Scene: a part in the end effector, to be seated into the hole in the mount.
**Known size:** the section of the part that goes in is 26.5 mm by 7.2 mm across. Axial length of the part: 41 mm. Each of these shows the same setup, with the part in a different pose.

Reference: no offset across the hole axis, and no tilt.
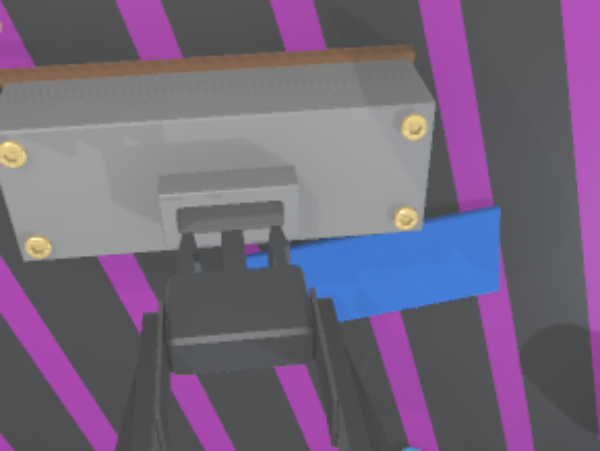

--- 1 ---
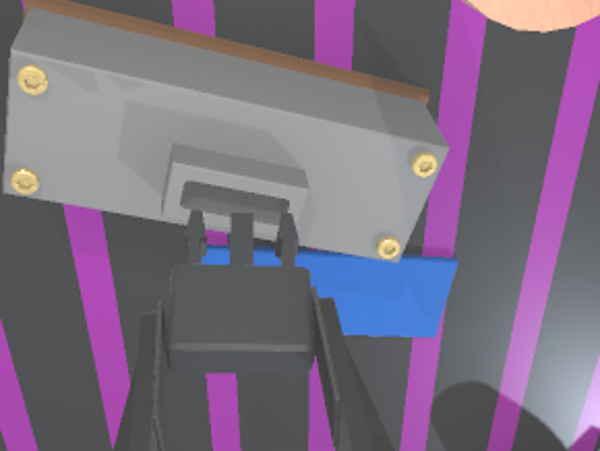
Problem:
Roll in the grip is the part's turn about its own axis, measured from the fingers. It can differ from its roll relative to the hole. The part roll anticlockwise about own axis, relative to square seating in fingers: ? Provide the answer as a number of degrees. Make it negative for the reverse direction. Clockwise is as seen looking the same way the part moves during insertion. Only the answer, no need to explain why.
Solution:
-4
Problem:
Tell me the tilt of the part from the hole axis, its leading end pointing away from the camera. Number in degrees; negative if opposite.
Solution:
-11
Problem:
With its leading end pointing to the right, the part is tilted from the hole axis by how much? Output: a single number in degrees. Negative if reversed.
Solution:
4
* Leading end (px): [241, 222]
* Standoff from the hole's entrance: 13.2 mm

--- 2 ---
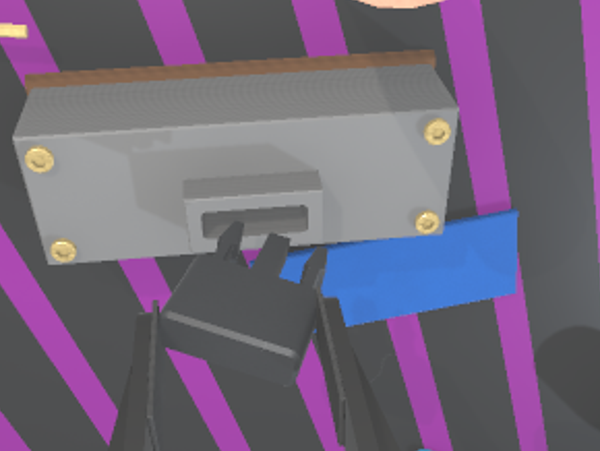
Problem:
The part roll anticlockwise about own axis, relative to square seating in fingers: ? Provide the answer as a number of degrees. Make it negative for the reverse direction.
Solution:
-12
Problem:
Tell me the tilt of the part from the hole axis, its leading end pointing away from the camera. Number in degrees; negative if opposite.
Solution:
4
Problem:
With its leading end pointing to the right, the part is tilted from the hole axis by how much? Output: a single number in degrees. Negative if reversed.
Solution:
20
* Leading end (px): [278, 246]
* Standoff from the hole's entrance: 12.4 mm

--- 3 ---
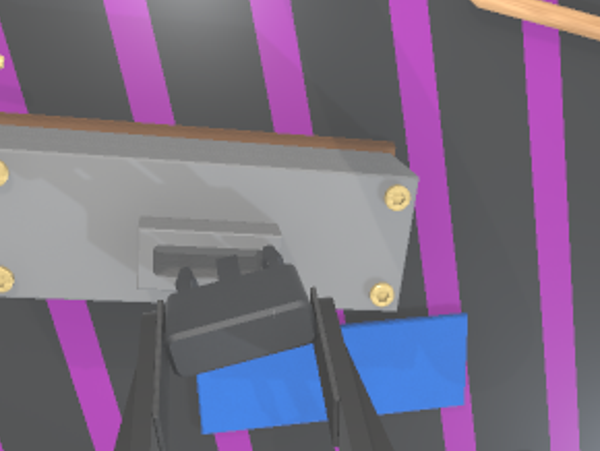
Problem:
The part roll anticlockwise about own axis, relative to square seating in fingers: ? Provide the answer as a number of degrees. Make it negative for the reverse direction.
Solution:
10
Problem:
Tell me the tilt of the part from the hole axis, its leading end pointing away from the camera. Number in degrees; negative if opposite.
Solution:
0
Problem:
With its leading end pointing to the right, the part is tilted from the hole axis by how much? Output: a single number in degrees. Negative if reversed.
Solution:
0
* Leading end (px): [229, 269]
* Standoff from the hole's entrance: 0.5 mm

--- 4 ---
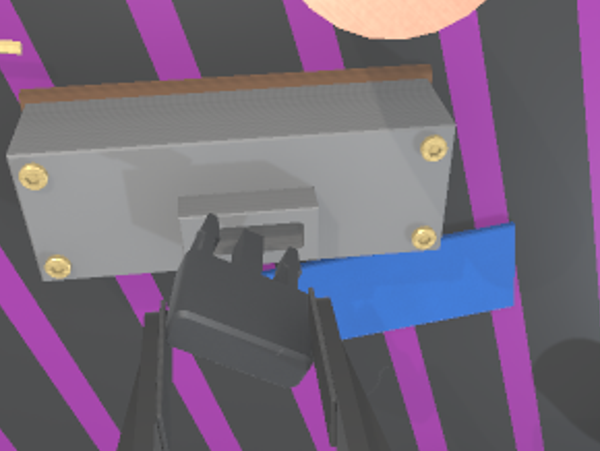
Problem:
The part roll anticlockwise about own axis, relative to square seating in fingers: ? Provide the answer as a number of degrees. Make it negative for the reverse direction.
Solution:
-28
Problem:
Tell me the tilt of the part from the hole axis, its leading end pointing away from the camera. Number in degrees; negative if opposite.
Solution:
2
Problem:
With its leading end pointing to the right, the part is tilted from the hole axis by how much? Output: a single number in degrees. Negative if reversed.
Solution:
6
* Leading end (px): [248, 242]
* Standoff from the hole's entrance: 7.1 mm
